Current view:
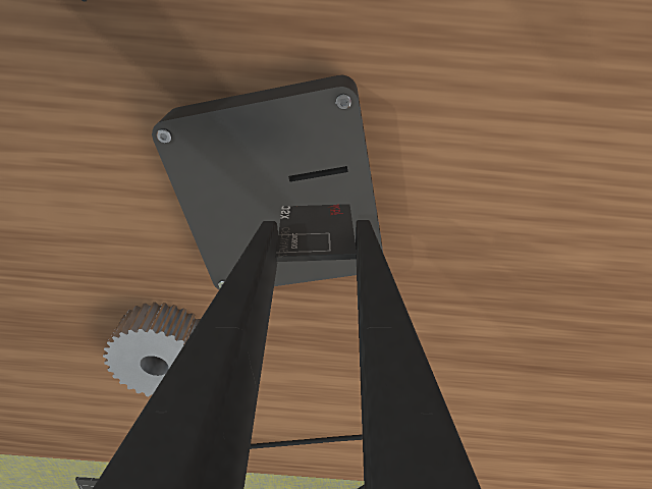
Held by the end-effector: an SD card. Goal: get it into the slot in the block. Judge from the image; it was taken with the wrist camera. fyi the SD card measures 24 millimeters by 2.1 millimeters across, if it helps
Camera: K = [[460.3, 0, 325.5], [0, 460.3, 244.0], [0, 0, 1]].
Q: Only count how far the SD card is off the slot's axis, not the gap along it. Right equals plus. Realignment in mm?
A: -0.7 mm
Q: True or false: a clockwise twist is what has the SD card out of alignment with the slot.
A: True
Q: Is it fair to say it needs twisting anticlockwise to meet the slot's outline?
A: Yes
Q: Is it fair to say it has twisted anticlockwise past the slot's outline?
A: No
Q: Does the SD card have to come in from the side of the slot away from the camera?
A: No
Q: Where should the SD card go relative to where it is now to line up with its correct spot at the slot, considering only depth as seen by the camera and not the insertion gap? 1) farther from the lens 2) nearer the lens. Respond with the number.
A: 1
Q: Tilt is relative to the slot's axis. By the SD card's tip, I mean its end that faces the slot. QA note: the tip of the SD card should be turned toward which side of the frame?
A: Right
